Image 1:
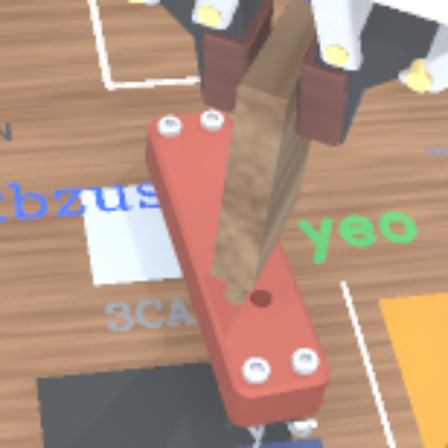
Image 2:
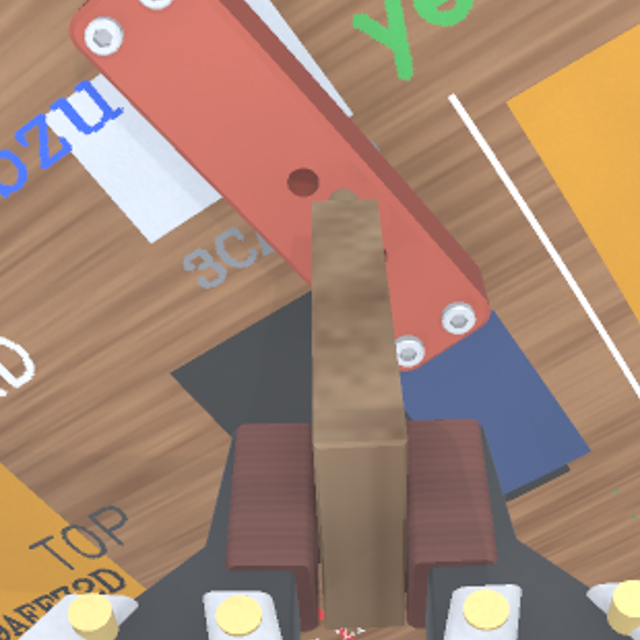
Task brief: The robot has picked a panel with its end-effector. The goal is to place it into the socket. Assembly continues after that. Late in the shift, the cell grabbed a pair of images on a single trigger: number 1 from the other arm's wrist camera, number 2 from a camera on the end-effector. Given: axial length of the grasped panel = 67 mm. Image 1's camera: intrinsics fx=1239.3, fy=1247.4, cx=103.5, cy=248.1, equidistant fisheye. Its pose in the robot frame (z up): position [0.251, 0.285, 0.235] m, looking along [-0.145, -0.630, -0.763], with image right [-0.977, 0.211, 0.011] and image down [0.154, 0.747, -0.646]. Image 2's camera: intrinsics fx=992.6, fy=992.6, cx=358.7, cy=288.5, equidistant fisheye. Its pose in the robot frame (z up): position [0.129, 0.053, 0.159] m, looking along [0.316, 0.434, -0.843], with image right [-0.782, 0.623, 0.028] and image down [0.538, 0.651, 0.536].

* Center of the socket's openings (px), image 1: (250, 268)
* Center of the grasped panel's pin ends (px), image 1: (249, 270)
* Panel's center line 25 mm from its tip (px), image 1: (263, 195)
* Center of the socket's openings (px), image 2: (338, 220)
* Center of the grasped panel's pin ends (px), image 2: (344, 249)
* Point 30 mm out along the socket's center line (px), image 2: (340, 322)
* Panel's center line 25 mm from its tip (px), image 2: (349, 334)
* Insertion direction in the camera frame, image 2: [-0.03, -0.54, 0.84]
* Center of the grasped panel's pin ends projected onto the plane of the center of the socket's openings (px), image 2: (344, 238)
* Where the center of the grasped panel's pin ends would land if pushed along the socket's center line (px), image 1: (248, 280)
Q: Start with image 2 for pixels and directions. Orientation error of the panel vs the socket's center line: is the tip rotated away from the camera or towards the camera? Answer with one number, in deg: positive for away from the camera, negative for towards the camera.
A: 1
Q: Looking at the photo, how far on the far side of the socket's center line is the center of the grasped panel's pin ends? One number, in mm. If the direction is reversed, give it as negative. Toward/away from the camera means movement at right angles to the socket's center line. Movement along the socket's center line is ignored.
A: 3.5
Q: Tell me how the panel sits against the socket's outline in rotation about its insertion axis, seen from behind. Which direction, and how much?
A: Clockwise, 38 degrees
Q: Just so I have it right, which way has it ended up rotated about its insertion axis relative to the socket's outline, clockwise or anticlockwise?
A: Clockwise
